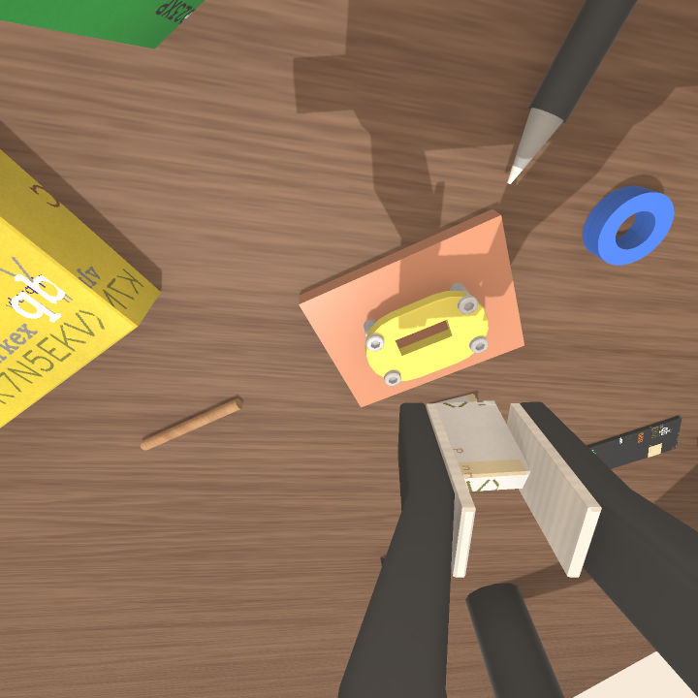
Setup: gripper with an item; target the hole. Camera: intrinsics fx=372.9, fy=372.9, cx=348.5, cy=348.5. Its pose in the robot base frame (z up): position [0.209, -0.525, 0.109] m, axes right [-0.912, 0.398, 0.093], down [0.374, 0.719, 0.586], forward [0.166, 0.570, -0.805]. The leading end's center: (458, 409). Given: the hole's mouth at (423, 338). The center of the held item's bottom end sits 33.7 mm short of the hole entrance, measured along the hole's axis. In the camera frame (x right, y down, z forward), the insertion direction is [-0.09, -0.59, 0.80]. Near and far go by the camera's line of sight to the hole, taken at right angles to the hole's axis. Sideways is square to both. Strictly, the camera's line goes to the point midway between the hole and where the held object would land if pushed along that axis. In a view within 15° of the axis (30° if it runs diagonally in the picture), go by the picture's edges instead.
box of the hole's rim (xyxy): [395, 319, 452, 356]
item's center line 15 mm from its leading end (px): (477, 454)
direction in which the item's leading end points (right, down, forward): [-0.06, -0.60, 0.80]
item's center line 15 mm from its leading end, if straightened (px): (479, 454)
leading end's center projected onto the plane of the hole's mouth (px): (426, 338)

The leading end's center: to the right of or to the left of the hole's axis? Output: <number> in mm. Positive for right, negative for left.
+1

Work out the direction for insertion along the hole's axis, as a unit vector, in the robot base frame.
[0.00, 0.00, -1.00]

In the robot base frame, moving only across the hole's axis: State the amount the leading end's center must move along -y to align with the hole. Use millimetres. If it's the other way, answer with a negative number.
+1

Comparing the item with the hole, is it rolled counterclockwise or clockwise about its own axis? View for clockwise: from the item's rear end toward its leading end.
clockwise

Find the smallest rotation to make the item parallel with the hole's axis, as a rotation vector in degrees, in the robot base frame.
[0, -2, 0]

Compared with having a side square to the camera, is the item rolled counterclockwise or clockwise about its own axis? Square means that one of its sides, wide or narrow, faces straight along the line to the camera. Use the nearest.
clockwise

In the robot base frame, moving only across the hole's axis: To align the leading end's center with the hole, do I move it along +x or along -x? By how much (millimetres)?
1 mm +x

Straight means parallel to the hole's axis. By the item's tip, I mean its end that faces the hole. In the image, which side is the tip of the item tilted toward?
Right

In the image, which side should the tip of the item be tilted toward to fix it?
Left

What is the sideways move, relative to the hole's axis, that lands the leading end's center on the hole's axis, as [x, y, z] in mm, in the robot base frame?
[0.8, -0.7, 0.0]

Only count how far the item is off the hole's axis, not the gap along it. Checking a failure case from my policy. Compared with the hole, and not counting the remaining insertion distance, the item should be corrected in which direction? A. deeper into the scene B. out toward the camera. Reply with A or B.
B
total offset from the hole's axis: 1 mm
